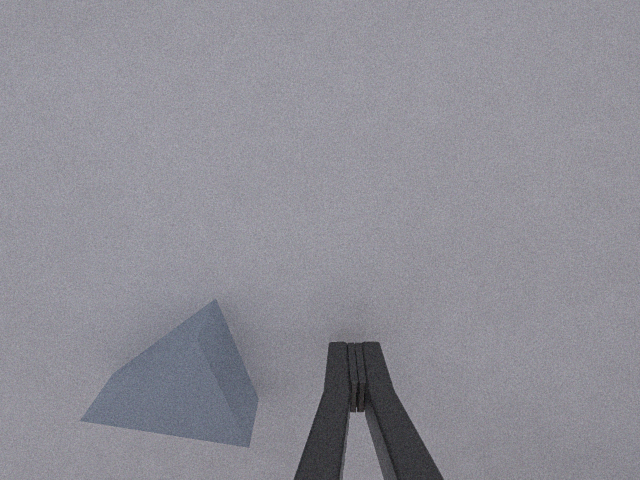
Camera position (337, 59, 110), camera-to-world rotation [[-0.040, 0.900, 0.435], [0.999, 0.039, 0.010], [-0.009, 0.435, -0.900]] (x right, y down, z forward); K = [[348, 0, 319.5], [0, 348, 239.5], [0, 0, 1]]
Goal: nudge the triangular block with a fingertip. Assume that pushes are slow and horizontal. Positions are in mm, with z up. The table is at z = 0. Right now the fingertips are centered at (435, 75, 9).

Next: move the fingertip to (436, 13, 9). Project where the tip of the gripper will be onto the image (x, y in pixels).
(192, 353)

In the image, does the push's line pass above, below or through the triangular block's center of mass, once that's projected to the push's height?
Above it

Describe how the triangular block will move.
It slides, and turns counterclockwise by about 15° (seen from above).
